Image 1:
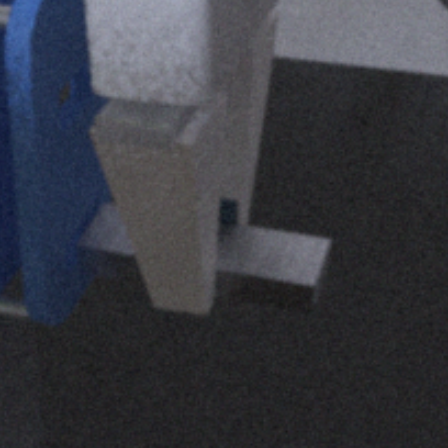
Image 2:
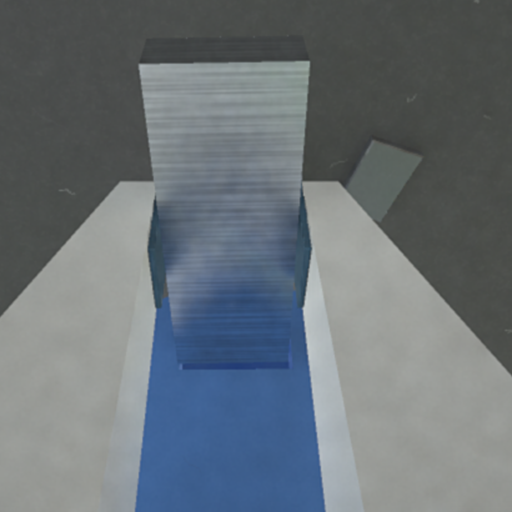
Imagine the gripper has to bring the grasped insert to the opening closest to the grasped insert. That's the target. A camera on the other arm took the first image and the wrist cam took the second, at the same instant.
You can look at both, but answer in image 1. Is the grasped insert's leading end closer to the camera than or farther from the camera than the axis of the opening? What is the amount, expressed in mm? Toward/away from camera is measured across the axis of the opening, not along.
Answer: 0.3 mm farther

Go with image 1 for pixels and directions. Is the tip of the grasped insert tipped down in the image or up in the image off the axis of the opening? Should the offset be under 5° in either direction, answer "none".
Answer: none

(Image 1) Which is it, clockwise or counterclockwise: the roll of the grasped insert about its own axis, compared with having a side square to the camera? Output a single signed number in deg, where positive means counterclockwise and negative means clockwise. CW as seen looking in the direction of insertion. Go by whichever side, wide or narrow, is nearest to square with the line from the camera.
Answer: 34.8
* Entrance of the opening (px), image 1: [82, 238]
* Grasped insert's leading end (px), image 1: [91, 237]
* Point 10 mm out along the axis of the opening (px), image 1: [116, 245]
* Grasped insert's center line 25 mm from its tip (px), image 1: [177, 251]
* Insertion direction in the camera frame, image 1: [-0.96, -0.19, 0.18]
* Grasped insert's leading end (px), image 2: [232, 345]
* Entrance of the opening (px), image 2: [236, 350]
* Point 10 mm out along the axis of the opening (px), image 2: [236, 319]
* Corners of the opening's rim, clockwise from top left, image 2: [182, 332], [289, 332], [293, 369], [179, 369]
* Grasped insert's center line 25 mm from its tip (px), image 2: [230, 260]
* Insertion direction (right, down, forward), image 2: [-0.01, 0.79, 0.62]
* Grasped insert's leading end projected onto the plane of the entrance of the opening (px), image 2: [232, 352]
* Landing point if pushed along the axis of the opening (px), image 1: [83, 235]
